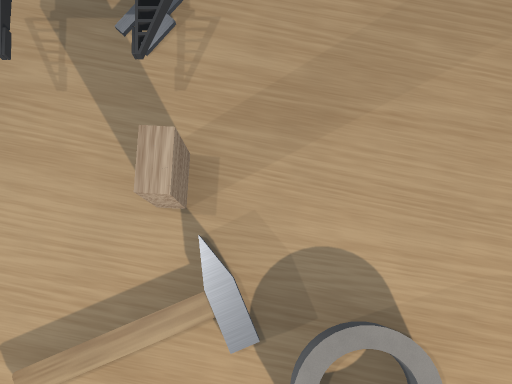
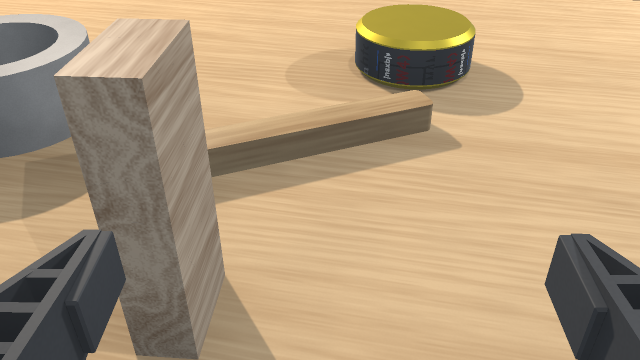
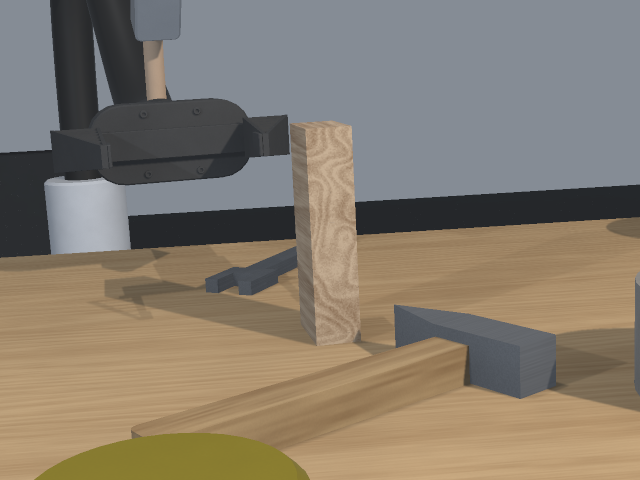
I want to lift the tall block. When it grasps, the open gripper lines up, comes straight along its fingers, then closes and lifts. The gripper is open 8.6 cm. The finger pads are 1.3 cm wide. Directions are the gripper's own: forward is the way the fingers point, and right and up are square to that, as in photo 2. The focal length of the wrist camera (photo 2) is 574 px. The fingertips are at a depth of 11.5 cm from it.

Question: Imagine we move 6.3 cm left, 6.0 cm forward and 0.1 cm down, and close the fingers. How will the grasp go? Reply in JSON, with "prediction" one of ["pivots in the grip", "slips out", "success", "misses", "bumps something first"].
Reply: {"prediction": "success"}
